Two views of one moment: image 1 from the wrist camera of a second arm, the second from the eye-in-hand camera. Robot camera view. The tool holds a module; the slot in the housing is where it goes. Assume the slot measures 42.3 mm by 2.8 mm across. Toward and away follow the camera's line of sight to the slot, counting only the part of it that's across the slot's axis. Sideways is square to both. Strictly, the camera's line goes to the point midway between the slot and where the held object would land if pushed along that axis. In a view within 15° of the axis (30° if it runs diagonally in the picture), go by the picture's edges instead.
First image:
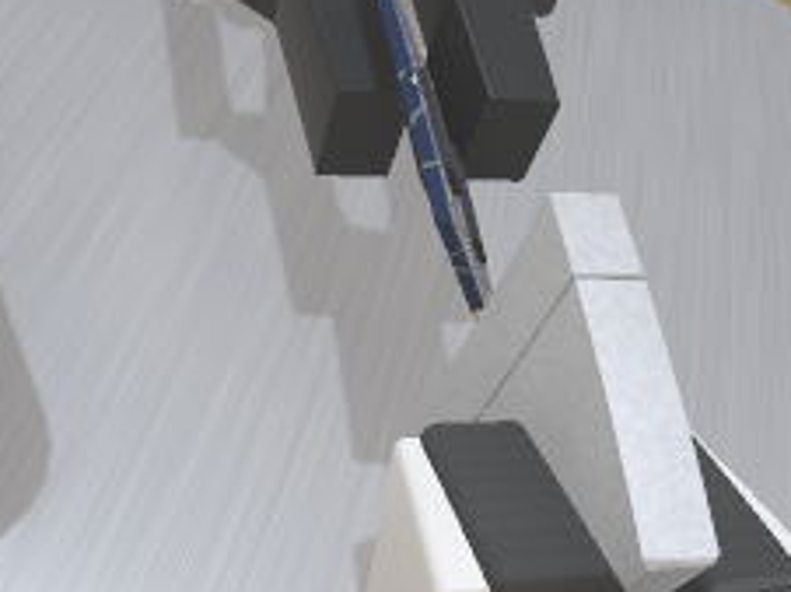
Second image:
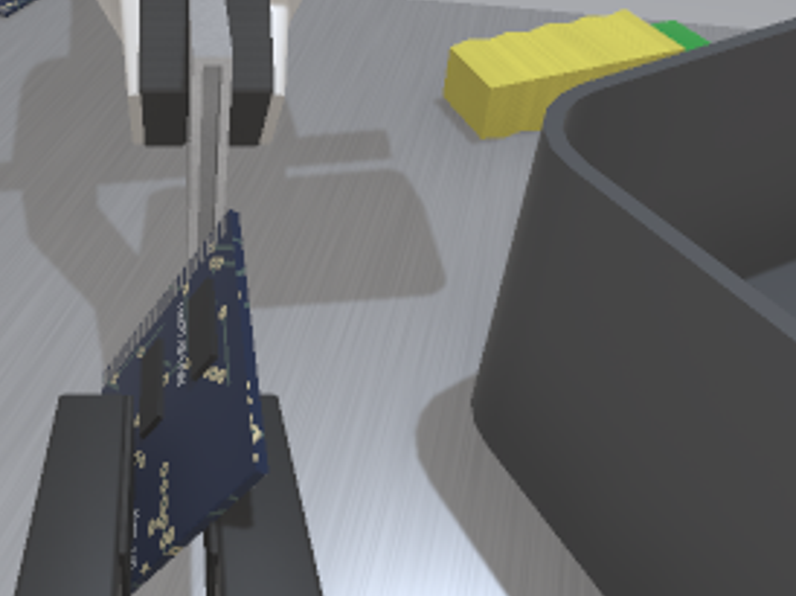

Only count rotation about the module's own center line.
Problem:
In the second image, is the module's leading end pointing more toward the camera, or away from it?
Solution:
away
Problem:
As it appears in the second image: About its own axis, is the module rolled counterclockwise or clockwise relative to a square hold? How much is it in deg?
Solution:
29 deg clockwise
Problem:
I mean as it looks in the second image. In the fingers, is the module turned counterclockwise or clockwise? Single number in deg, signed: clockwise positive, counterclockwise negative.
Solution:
29
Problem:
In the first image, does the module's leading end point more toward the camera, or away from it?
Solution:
toward
